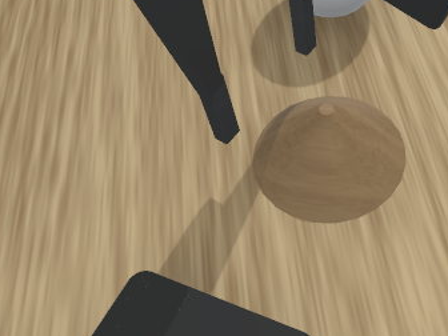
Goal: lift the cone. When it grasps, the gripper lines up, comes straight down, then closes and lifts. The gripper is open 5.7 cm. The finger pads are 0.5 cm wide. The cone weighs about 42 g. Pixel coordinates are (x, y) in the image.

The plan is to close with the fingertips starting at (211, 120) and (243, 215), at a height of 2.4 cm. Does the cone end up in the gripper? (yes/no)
no
